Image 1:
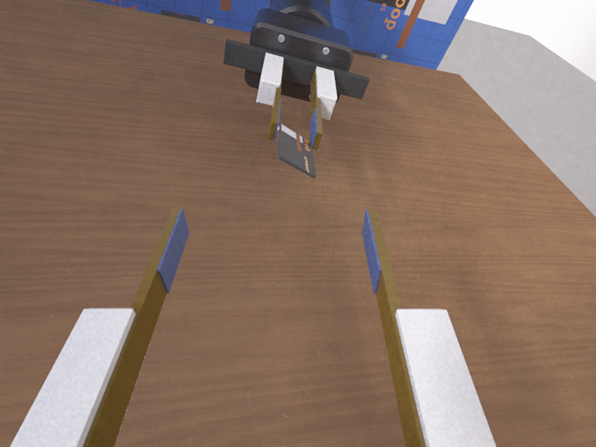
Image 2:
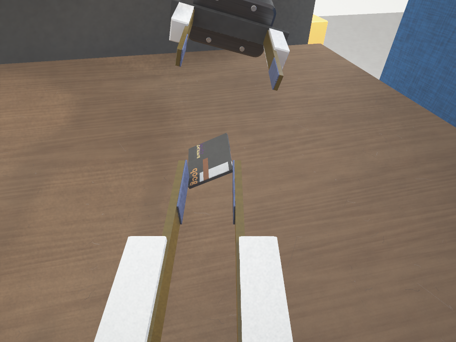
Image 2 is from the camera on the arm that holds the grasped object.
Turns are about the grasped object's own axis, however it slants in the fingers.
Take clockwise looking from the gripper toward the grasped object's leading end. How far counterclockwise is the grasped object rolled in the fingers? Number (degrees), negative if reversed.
+23
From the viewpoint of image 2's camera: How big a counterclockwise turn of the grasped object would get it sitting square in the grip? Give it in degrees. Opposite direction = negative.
-23
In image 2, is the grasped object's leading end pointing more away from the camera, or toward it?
away
